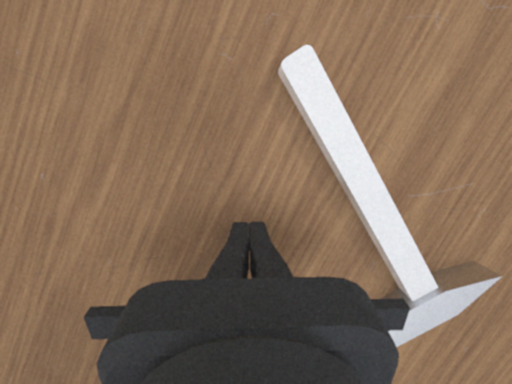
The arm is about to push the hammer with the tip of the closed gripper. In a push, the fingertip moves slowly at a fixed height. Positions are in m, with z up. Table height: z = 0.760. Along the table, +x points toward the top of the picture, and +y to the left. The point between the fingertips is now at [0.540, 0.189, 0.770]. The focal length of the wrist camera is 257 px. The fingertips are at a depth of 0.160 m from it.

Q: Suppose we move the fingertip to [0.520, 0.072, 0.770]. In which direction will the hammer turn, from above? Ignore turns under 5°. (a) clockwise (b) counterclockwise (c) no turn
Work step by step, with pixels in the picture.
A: The push goes from [248, 237] to [426, 264].
In the picture, it goes mostly right.
The center of mass is at [415, 289].
The push's line passes above the center of mass.
Pushing right, above the center of mass, turns it clockwise.
Answer: a

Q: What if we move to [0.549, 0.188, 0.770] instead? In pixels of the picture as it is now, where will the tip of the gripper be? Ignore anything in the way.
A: [250, 224]
